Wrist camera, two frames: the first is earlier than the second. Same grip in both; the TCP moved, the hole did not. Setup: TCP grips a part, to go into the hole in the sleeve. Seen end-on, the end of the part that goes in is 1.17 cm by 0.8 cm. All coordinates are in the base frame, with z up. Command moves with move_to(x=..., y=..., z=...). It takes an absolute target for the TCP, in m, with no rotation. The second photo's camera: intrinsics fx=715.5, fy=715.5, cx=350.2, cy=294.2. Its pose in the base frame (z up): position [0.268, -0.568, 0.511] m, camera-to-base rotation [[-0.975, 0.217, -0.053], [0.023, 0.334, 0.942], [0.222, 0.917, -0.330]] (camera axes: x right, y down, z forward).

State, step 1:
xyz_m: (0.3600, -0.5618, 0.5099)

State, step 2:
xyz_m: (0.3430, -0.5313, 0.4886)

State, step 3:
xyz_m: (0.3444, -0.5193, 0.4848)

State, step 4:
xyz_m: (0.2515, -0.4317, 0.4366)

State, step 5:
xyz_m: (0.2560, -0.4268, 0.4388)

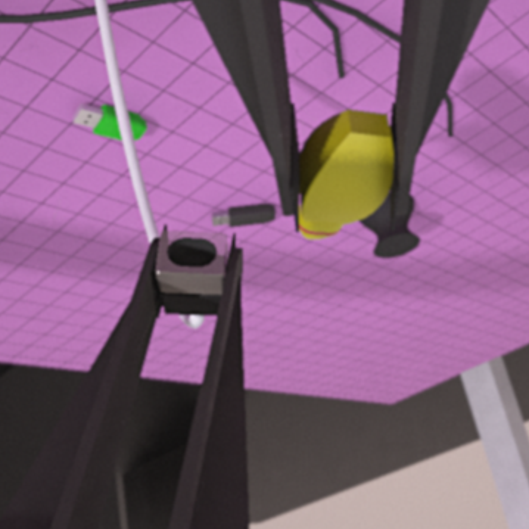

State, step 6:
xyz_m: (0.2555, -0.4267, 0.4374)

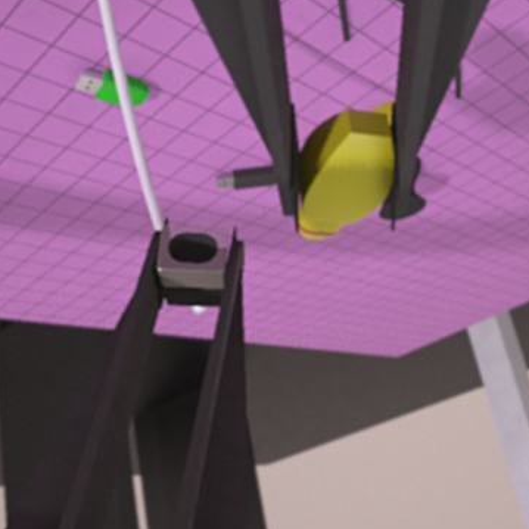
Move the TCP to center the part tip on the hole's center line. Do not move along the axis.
move_to(x=0.2841, y=-0.4306, z=0.4267)
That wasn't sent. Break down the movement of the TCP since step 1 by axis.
(-0.1045, 0.1351, -0.0725)
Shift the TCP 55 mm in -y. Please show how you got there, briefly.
Now at (0.2555, -0.4267, 0.4374)
Move by (0.0000, -0.0550, 0.0000)
x: 0.2555 + 0.0000 = 0.2555
y: -0.4267 - 0.0550 = -0.4817
z: 0.4374 + 0.0000 = 0.4374
So: move_to(x=0.2555, y=-0.4817, z=0.4374)
